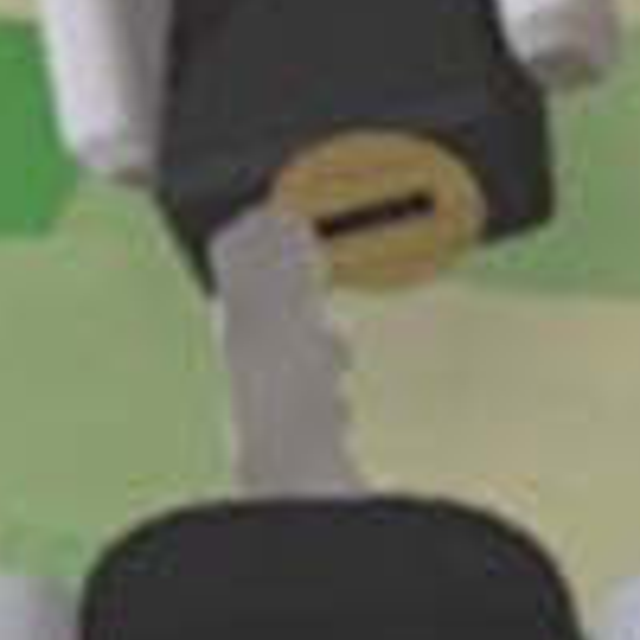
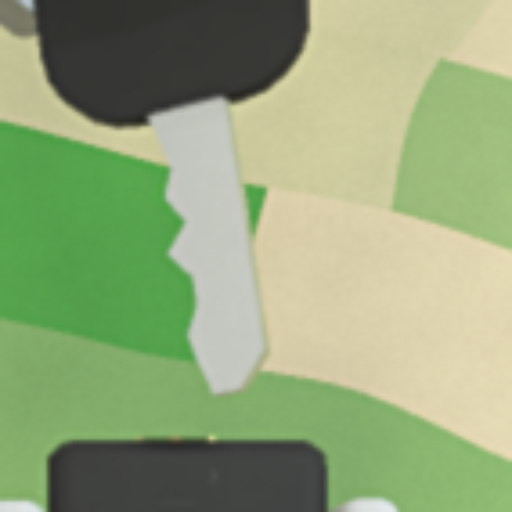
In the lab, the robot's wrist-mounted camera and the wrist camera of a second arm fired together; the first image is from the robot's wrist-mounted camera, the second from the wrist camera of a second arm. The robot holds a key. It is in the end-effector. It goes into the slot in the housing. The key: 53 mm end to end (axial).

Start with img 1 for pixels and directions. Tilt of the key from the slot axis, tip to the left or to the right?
Left

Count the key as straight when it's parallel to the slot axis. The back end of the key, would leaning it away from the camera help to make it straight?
Yes

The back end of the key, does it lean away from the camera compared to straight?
No

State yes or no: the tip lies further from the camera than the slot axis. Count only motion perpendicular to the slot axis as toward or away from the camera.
No

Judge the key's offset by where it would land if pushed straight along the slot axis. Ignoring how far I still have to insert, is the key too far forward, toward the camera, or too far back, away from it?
It's too far forward.

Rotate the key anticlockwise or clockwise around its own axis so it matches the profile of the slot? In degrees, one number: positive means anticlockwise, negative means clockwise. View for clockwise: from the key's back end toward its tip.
+23

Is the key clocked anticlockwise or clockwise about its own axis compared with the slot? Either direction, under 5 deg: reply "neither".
Clockwise
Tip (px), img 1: x=272, y=220
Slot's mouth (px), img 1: x=375, y=215
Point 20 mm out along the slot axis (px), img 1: x=376, y=442
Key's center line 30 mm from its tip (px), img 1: x=317, y=558
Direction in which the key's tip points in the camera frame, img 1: [-0.04, -0.66, 0.75]
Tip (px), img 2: x=229, y=392
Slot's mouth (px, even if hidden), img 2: x=171, y=450
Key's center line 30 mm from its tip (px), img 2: x=181, y=77
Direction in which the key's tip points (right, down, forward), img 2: [0.13, 0.98, -0.15]
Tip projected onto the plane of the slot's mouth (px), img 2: x=230, y=440
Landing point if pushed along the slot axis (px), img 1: x=274, y=175

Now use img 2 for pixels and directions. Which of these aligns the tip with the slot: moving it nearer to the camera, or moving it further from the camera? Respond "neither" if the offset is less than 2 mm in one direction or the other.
Further

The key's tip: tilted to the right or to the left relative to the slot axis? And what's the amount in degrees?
Right, 7 deg

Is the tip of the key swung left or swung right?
It's swung right.
